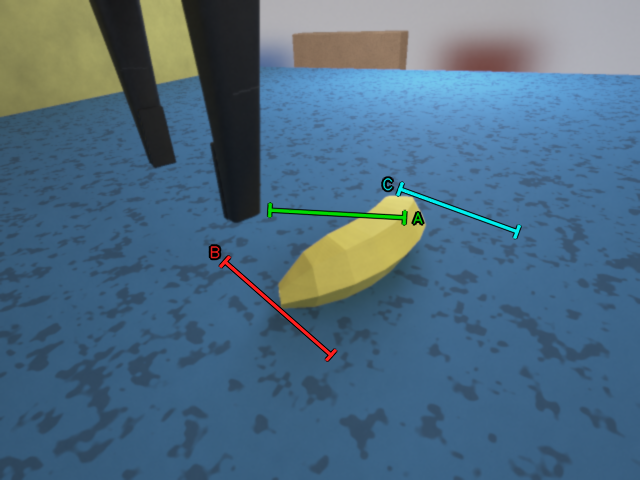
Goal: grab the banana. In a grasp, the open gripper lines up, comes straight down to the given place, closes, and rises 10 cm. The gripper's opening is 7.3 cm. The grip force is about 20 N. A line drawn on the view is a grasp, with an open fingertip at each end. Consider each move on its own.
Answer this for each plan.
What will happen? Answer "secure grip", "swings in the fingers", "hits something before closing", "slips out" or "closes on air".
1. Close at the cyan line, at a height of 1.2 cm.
closes on air
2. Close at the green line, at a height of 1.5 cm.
hits something before closing
